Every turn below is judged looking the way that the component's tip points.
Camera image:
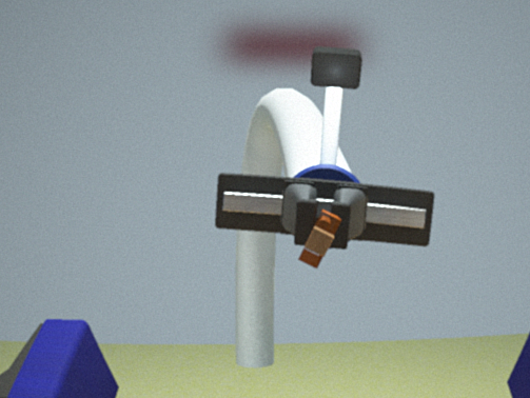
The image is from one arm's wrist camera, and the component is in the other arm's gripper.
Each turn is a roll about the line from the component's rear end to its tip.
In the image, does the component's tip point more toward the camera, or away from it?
toward
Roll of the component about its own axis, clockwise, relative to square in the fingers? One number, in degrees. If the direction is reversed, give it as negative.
-21.3
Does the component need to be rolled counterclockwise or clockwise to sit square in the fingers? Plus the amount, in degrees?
21.3° clockwise
